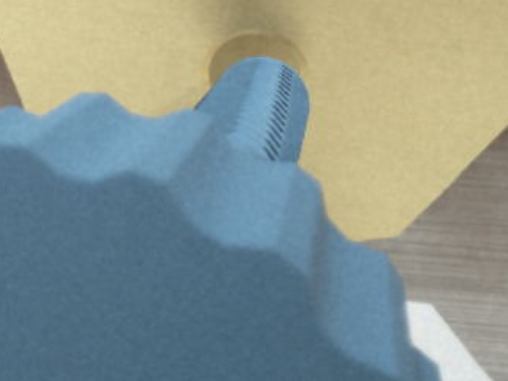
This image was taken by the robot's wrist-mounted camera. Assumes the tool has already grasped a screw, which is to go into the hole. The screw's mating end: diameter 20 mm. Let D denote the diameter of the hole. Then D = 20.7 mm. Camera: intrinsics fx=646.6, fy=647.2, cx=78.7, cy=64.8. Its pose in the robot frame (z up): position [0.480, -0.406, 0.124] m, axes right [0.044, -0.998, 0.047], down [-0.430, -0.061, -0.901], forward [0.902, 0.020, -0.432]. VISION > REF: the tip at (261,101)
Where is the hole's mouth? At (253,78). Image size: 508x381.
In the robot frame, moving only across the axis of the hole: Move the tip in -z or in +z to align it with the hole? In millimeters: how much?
-z, 1 mm
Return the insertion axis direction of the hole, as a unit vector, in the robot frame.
[0.98, -0.18, 0.00]
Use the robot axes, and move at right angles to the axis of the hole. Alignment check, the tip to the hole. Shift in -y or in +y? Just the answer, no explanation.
+y
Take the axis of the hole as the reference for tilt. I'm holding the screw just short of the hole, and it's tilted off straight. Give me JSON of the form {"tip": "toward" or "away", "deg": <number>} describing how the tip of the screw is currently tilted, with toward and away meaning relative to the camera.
{"tip": "away", "deg": 13}
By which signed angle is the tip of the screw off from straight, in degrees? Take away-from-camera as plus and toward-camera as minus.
+13°
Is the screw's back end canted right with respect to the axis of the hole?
no
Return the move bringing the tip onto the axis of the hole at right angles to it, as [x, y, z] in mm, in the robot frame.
[0.3, 1.5, -1.2]
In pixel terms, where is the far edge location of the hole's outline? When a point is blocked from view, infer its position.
(254,117)
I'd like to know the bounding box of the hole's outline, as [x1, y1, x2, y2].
[207, 37, 300, 117]
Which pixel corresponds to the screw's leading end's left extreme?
(219,100)
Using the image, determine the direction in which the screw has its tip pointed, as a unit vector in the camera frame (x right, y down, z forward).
[0.38, -0.19, 0.90]
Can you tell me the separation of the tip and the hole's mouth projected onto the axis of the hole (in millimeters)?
13 mm
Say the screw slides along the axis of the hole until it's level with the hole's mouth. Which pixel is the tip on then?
(260,74)
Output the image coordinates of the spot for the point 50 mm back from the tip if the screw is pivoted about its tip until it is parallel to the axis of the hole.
(269,261)
